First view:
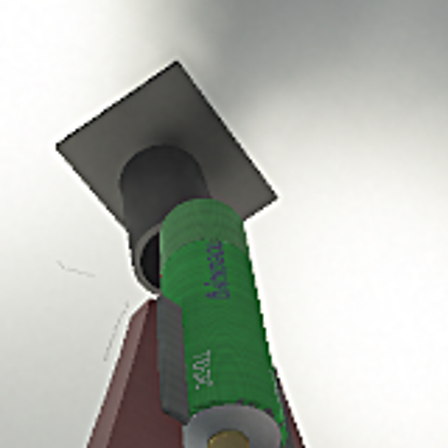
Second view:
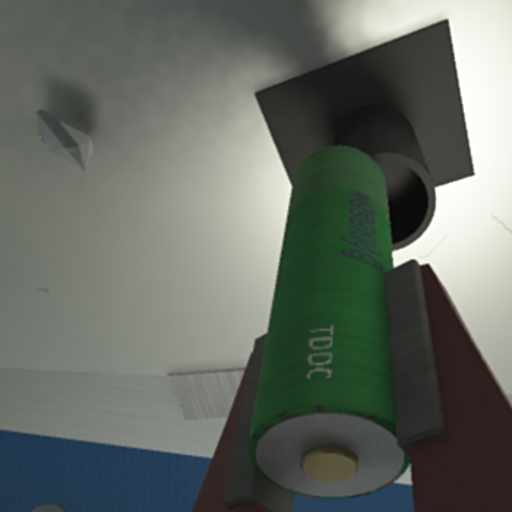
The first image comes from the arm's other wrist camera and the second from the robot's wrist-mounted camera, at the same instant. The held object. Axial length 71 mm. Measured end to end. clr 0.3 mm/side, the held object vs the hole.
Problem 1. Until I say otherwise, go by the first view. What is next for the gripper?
Swing the held object's back end 6 degrees right, pivoting on its tip. Shift the held object 6.9 mm left and 11.4 mm to the far side. Then guide it straight in.
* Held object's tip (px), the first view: (202, 234)
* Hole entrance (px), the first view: (181, 259)
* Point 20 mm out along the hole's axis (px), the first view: (193, 304)
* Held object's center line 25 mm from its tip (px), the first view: (209, 294)
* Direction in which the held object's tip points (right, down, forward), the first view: [-0.08, -0.36, 0.93]
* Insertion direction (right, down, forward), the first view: [-0.18, -0.35, 0.92]
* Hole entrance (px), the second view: (384, 206)
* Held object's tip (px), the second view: (339, 191)
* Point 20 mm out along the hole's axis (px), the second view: (390, 244)
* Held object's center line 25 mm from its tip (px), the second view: (336, 255)
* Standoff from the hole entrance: 8.6 mm
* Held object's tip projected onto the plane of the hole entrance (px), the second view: (339, 177)
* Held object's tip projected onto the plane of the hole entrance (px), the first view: (196, 217)
